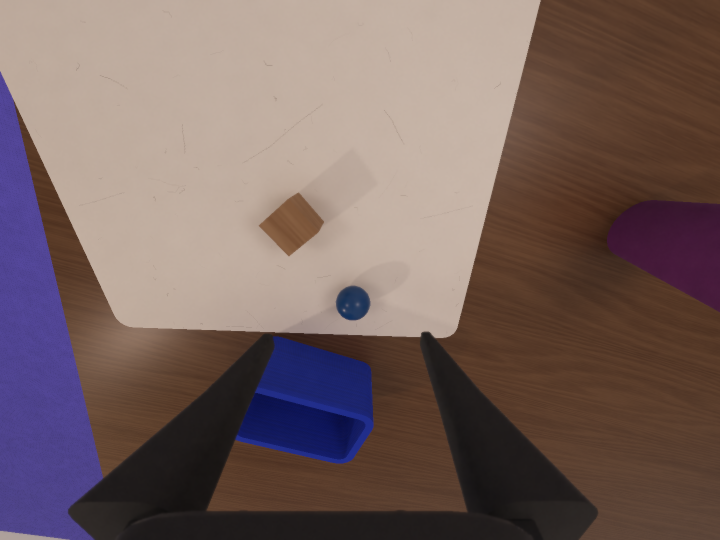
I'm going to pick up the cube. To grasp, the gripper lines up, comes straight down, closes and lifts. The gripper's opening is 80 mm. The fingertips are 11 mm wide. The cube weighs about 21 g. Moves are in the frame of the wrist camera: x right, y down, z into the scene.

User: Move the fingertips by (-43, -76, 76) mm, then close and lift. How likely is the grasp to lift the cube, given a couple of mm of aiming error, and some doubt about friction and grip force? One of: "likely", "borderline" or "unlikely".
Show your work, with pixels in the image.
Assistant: Open fingertips: (253, 226) and (347, 224)
Their height above the table: 12 mm
Way in: clear.
The fingers overlap it by 20 mm from their tips.
Width at the pads: 42 mm
Once gripped, the pads press on it about 10° from head-on.
Weight: about 21 g
Center of mass: (293, 223), 3 mm horizontally from the middle of where it's gripped
The pads can hold that.
Answer: likely
